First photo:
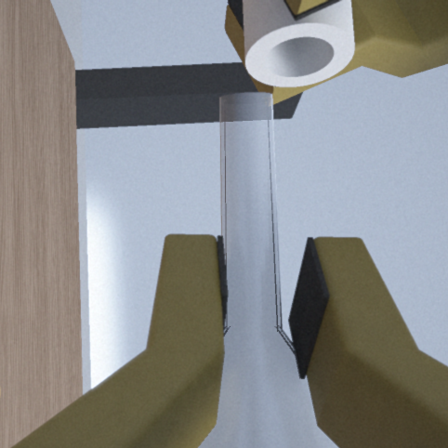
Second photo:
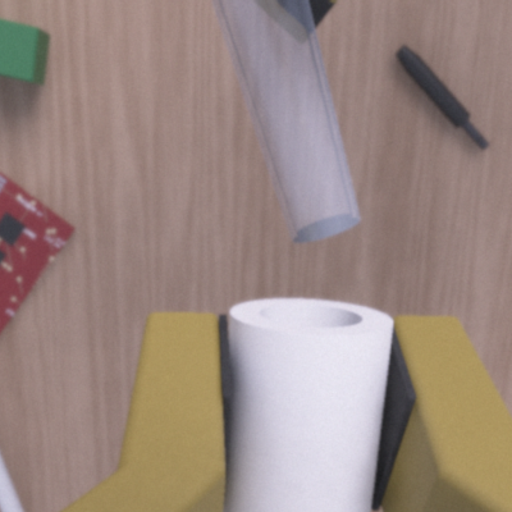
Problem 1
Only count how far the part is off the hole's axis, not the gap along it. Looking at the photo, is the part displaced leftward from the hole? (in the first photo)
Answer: Yes

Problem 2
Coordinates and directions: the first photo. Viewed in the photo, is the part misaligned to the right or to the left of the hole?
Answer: Left

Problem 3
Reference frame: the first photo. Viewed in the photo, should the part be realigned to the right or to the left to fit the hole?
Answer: Right

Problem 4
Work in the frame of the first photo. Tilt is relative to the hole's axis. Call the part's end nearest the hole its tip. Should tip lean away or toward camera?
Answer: away

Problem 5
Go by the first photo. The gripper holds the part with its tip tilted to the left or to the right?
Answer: The tip is tilted to the right.

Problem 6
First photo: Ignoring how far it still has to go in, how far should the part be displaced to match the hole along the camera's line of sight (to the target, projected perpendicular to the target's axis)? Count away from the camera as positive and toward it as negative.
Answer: +4.9 mm

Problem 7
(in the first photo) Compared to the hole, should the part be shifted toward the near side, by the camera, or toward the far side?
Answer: Toward the far side, 4.9 mm.
